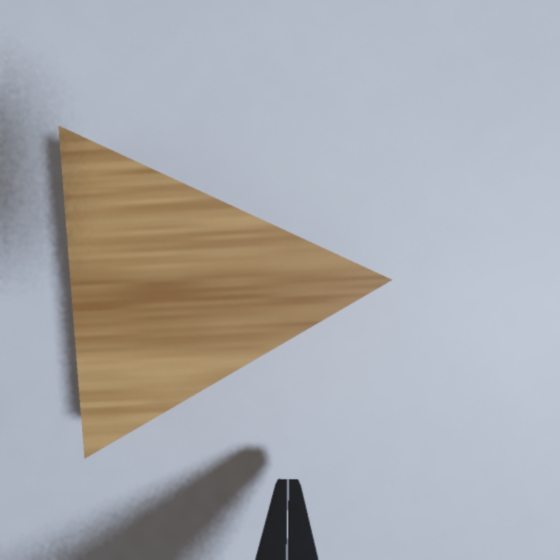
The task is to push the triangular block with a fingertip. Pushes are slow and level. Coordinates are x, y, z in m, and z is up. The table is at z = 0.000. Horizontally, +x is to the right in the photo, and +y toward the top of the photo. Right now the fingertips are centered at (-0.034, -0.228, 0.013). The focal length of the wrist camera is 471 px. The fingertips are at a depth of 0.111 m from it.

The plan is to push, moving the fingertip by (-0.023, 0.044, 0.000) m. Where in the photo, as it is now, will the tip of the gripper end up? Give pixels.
(189, 300)

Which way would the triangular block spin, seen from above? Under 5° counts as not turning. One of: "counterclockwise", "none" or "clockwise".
none
